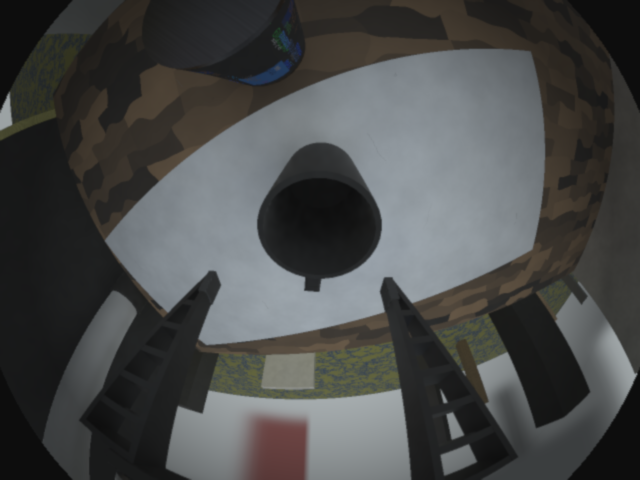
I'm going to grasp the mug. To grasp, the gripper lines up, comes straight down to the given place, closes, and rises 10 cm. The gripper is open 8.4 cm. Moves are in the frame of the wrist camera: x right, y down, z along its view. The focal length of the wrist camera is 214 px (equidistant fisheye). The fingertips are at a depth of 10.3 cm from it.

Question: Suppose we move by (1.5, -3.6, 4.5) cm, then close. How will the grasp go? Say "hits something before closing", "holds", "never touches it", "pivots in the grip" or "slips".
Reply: holds

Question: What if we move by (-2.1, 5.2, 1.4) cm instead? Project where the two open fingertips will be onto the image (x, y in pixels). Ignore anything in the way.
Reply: (209, 347) and (336, 359)

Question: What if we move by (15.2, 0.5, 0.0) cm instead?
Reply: (482, 280) and (544, 272)

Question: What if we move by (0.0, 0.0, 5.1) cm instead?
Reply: (249, 266) and (362, 270)

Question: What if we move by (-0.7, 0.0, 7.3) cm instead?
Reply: (249, 263) and (348, 266)

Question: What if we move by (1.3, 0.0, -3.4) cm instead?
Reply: (208, 295) and (437, 300)

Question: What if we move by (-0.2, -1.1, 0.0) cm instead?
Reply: (214, 257) and (377, 263)

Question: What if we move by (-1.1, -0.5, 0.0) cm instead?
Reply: (201, 268) and (360, 275)

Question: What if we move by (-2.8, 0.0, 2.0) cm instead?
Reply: (195, 270) and (324, 278)
